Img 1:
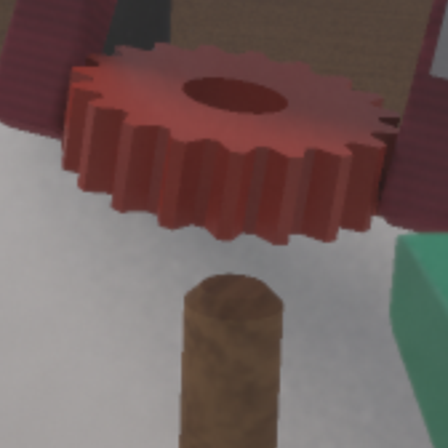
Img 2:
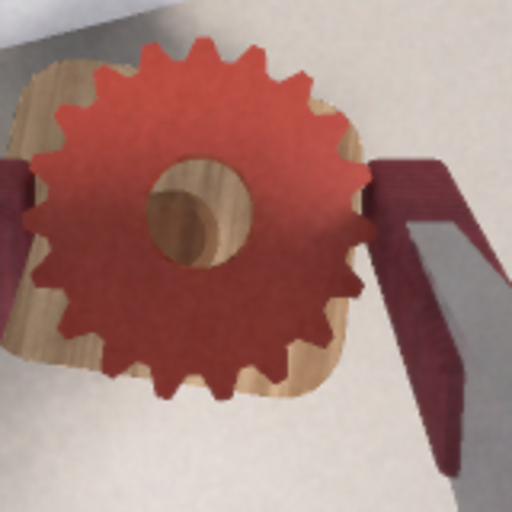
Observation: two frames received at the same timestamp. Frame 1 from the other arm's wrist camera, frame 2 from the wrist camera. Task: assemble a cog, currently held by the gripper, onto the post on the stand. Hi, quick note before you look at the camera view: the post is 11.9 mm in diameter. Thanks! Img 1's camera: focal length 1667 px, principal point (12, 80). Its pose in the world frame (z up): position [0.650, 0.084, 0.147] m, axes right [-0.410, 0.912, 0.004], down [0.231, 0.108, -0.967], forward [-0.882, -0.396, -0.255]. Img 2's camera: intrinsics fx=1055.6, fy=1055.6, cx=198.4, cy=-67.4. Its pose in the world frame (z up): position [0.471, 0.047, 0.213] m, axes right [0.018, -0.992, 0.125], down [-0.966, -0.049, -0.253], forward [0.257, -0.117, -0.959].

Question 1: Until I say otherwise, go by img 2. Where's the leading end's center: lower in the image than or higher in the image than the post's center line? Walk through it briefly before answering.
Leading end at (199, 212), post at (175, 237)
Gap along the axis ≈ 14.5 mm
Pushed straight on, it lands at (185, 212)
Its miss has a component of 24.4 px up in the image
Scale that way ≈ 8.06 px/mm
Offset = 24.4 / 8.06 = 3.0 mm
Answer: higher

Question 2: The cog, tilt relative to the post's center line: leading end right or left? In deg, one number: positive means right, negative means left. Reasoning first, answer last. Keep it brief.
Leading end at (199, 212)
10 mm back along its center line: (199, 211)
If it were straight, that would be at (210, 212)
The difference has a component of 11.6 px left
At about 9.28 px/mm, that's 11.6 / 9.28 = 1.2 mm
Its rear end leans asin(1.2 / 10) = 7° that way, so its leading end points right
Answer: 7
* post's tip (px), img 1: (234, 286)
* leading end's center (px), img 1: (221, 176)
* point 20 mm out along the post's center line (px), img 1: (240, 125)
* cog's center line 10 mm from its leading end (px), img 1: (234, 95)
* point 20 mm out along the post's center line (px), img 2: (194, 241)
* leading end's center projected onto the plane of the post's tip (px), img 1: (217, 293)
